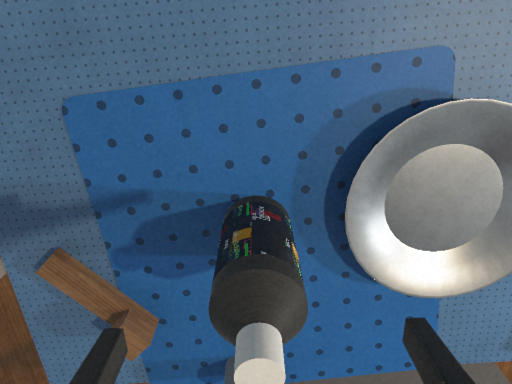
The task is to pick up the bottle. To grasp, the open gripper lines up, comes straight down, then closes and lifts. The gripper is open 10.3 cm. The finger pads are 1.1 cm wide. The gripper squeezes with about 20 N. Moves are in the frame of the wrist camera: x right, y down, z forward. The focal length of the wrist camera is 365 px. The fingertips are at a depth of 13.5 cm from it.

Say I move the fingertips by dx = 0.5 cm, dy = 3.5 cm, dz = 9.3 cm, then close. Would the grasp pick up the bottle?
Yes.

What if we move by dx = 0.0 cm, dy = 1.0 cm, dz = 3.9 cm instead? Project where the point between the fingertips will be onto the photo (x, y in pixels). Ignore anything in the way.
(262, 324)

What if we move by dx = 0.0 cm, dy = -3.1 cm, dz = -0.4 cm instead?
(264, 251)

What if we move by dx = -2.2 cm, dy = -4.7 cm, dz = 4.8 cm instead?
(218, 204)
